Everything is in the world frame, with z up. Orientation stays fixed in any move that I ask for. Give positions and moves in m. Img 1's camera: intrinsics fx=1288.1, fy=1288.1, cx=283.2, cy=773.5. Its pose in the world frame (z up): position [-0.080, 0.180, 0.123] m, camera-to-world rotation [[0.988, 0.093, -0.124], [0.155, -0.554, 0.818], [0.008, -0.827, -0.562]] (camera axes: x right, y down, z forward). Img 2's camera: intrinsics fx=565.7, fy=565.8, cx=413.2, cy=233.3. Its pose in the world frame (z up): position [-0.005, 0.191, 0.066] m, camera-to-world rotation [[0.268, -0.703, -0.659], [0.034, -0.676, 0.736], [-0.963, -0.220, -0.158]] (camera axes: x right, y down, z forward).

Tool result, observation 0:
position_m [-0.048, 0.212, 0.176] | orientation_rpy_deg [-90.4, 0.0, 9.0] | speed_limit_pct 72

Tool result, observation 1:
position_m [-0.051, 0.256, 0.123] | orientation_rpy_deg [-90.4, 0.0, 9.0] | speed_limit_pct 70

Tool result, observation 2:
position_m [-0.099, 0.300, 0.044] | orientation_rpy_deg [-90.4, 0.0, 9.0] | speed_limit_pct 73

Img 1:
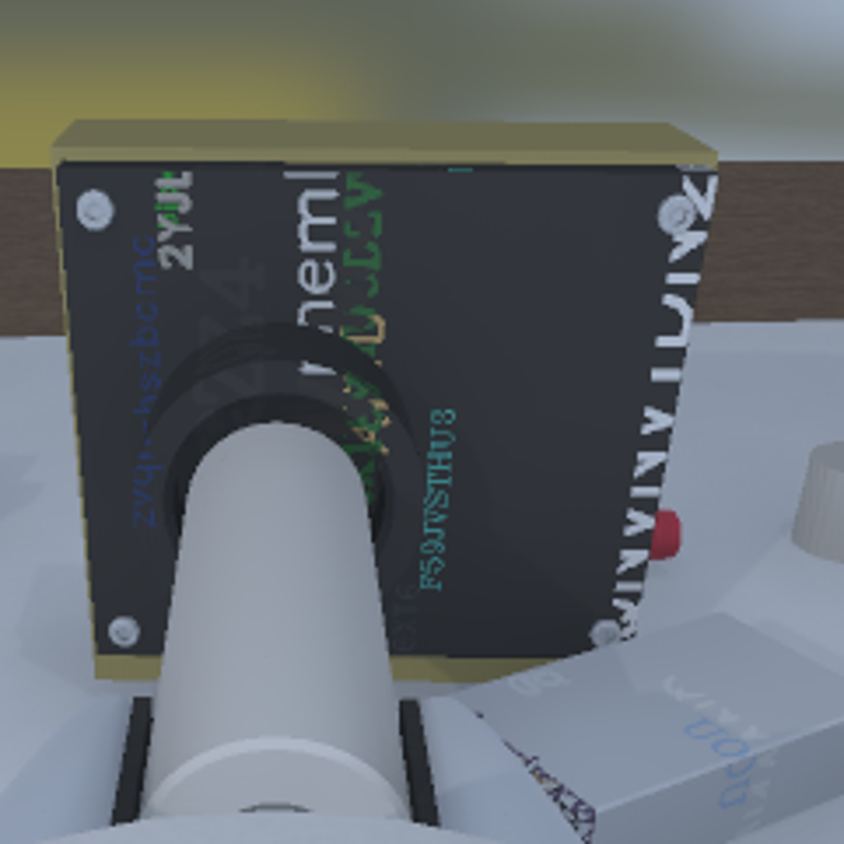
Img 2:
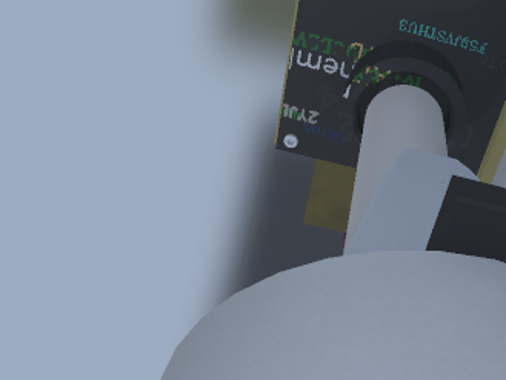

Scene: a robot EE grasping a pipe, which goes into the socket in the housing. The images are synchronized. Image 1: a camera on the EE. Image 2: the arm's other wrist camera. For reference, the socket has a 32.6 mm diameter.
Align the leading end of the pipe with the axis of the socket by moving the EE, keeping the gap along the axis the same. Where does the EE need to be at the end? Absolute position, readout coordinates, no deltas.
[-0.099, 0.300, 0.044]
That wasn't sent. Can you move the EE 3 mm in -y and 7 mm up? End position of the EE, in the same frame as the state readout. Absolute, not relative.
[-0.099, 0.297, 0.051]
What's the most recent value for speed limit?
73%
